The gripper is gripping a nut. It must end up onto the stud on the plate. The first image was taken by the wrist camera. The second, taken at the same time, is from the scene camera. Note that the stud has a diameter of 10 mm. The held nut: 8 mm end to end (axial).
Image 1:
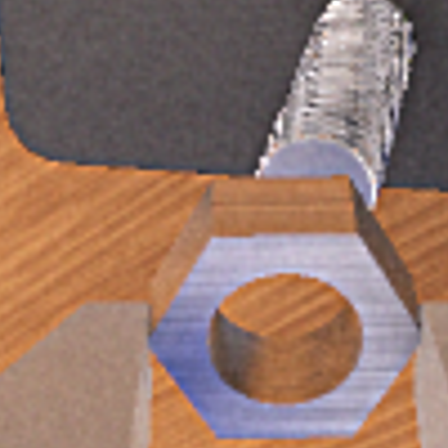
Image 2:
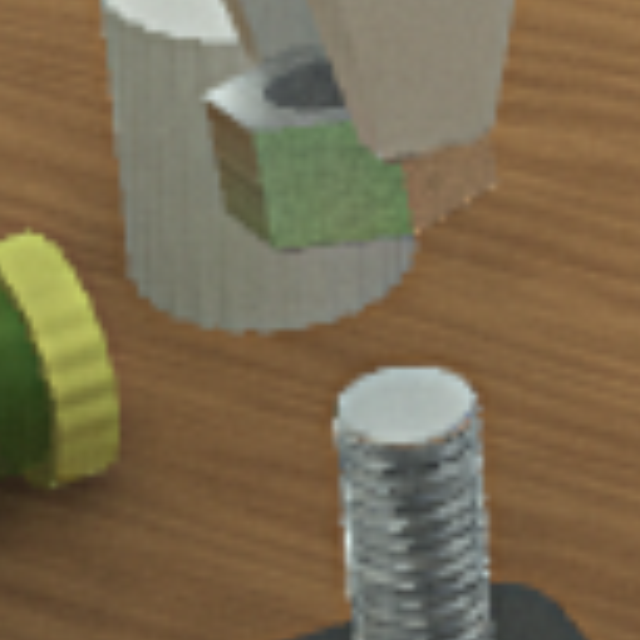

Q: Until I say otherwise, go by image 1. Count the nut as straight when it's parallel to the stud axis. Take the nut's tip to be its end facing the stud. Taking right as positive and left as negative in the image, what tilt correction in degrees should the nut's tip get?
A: 11°

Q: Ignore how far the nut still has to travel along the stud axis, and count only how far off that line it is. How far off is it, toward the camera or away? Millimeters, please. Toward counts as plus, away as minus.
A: +2.0 mm

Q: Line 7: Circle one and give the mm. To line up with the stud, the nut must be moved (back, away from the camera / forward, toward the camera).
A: Back, away from the camera, 2.0 mm

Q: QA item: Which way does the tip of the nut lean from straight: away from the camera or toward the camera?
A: The tip leans 4° away from the camera.

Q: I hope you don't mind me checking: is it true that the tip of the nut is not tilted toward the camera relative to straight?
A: Yes
